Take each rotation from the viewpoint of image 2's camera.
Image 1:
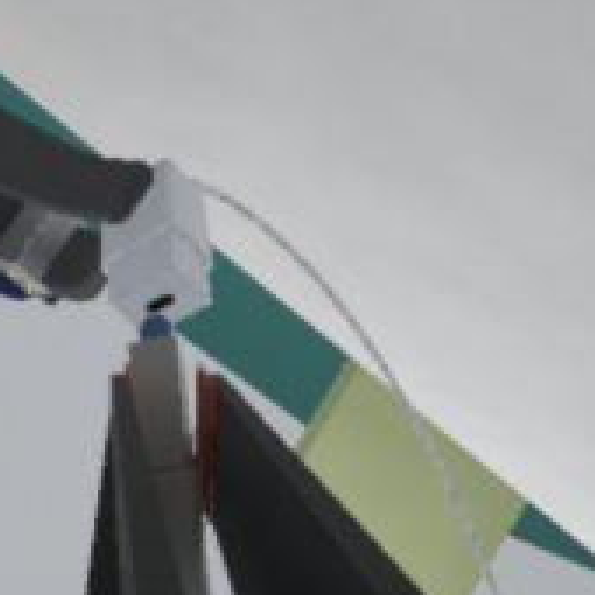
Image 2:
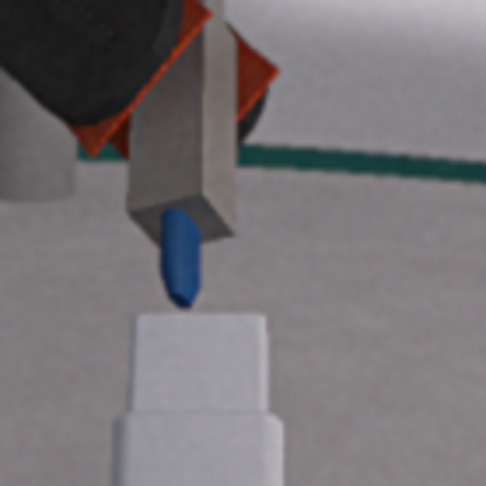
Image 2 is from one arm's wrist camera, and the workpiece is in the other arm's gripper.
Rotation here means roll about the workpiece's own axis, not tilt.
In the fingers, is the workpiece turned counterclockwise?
No

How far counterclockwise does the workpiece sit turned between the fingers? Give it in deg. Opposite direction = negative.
-16

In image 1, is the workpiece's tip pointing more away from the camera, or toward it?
Away
